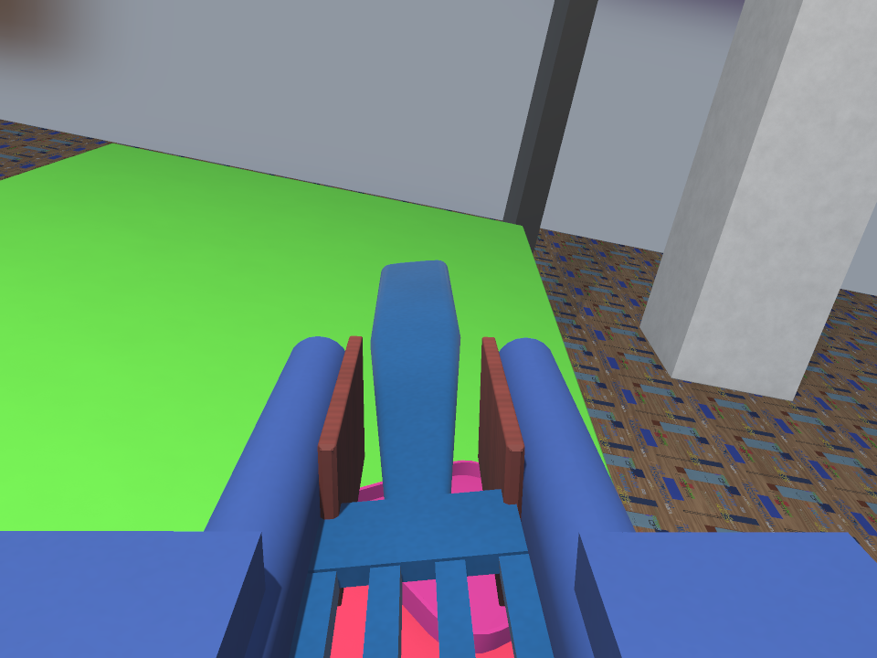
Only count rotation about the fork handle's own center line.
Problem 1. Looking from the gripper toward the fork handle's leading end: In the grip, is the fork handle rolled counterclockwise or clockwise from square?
counterclockwise
